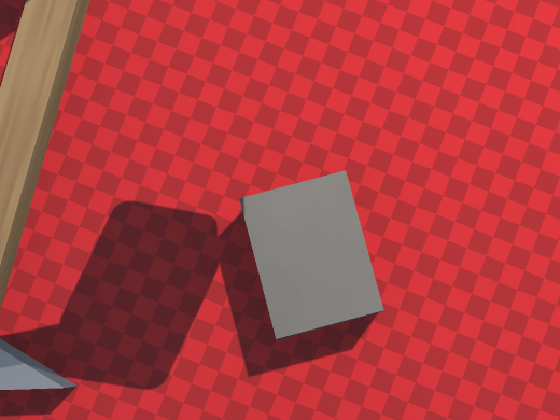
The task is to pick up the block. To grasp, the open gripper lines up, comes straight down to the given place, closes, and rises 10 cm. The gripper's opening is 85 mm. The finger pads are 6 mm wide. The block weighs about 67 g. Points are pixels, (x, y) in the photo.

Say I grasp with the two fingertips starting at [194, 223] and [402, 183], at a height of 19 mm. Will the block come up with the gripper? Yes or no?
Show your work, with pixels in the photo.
Way in: clear.
The fingers overlap it by 12 mm from their tips.
Width at the pads: 42 mm
Once gripped, the pads press on it head-on.
Weight: about 67 g
Center of mass: [310, 257], 22 mm horizontally from the middle of where it's gripped
The pads can hold that.
Answer: Yes
